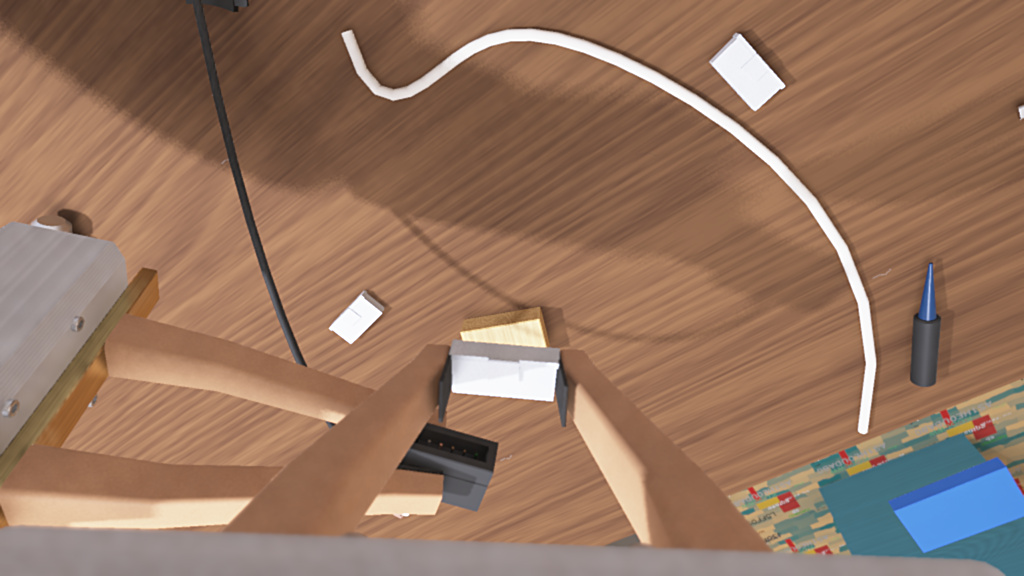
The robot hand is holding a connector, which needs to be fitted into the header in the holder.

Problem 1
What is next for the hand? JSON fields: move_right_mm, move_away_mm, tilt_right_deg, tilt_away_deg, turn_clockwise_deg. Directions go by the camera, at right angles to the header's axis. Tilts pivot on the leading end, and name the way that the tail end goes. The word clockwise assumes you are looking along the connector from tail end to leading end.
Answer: {"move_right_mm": -13.6, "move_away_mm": -8.1, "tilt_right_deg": 13, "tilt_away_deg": 1, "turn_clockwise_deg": 2}
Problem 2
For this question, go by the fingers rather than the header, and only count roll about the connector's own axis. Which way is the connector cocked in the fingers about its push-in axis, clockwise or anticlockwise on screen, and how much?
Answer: clockwise, 4.1°
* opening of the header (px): x=442, y=441
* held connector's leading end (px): x=503, y=389
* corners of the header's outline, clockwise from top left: x=398, y=421, x=489, y=446, x=486, y=462, x=392, y=436
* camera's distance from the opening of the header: 20.9 cm
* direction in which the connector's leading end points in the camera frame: [-0.03, 0.81, 0.59]
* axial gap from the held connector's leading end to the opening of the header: 25 mm
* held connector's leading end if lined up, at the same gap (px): x=457, y=392
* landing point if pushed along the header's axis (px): x=485, y=437
